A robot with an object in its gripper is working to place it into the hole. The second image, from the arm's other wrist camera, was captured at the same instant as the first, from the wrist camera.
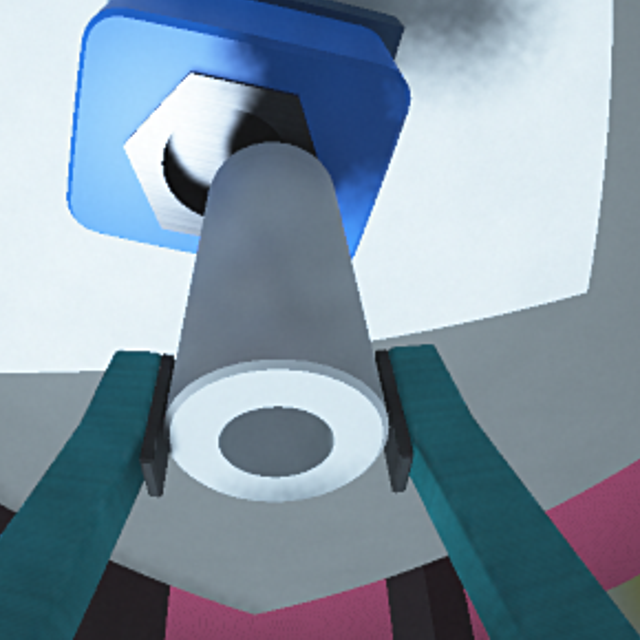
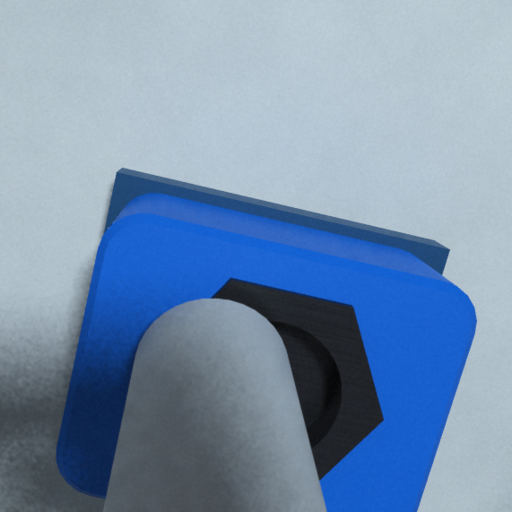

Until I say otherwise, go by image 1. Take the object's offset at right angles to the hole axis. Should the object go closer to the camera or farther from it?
Closer
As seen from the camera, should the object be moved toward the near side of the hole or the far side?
near
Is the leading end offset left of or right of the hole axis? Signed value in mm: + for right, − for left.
13.2
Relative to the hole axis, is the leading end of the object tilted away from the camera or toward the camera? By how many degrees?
Away, 6.0 degrees
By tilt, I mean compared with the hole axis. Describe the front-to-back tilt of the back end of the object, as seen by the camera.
Leaning toward the camera
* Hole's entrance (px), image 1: (225, 167)
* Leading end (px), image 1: (271, 201)
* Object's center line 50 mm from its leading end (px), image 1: (274, 313)
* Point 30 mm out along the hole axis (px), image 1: (217, 231)
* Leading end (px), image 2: (211, 370)
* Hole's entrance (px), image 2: (265, 393)
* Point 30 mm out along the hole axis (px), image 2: (279, 455)
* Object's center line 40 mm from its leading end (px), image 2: (213, 478)
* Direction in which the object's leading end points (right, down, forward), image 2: [0.00, -0.31, 0.95]
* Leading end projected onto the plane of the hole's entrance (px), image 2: (211, 362)
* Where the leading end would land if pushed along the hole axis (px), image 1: (271, 191)
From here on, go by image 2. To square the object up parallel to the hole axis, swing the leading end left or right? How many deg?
Left, 0.9 degrees
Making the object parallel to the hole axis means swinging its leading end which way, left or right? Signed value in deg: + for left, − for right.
0.9
